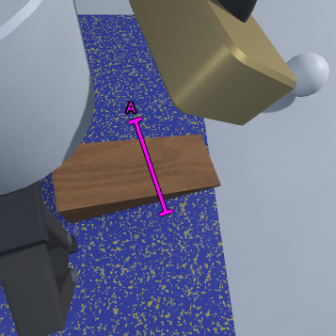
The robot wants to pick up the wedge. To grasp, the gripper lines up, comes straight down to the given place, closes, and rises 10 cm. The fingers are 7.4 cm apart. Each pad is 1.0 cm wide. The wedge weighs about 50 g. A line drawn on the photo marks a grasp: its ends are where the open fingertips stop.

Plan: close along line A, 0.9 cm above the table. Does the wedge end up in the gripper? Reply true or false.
true
